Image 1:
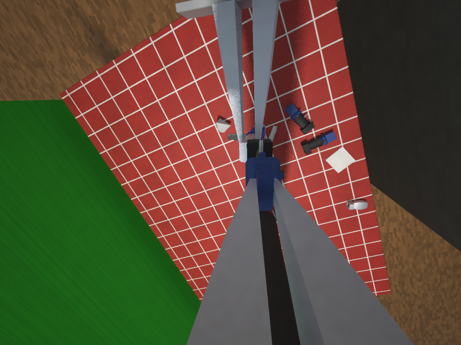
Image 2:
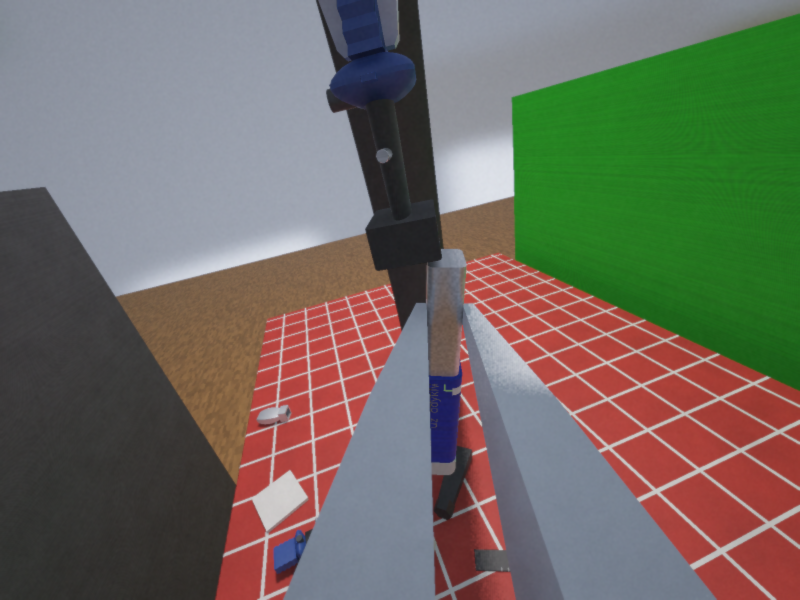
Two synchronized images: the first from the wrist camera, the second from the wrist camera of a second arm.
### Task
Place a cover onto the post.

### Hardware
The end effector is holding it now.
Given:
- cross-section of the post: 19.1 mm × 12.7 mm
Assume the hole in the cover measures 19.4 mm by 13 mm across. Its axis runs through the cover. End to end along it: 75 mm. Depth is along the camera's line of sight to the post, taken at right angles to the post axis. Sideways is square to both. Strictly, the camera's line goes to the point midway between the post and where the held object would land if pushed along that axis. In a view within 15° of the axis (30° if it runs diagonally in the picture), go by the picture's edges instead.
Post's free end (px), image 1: (245, 152)
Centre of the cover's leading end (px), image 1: (258, 154)
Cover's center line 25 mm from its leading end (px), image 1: (260, 163)
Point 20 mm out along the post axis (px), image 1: (241, 159)
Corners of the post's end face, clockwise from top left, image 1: (239, 142), (252, 142), (252, 162), (239, 162)
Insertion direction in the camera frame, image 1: [0.27, -0.38, 0.88]
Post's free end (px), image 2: (445, 257)
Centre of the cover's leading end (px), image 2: (409, 251)
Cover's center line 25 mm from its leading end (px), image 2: (394, 175)
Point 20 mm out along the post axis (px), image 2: (448, 197)
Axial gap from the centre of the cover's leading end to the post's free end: 2.1 mm
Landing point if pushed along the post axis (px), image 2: (409, 257)
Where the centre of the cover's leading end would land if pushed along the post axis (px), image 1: (259, 153)
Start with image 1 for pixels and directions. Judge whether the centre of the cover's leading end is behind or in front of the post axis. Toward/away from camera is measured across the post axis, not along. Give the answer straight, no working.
In front
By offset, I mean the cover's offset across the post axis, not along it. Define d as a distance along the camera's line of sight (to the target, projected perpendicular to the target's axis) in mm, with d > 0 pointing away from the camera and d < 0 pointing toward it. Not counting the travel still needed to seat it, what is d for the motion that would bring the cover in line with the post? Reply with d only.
5.7
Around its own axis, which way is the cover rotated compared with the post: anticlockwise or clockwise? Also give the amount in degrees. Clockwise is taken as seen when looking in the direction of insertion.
0°
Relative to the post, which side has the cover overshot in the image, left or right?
Right
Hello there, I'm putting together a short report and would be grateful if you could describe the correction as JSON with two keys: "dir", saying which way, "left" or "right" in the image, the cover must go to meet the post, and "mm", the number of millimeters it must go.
{"dir": "left", "mm": 10.9}
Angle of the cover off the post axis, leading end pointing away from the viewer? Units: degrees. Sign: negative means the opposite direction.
5
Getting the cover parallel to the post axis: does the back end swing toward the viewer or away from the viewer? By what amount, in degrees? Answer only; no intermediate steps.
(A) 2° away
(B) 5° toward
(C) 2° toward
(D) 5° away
D
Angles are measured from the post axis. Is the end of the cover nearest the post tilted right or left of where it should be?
left
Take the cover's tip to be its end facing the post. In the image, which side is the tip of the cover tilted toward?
Left
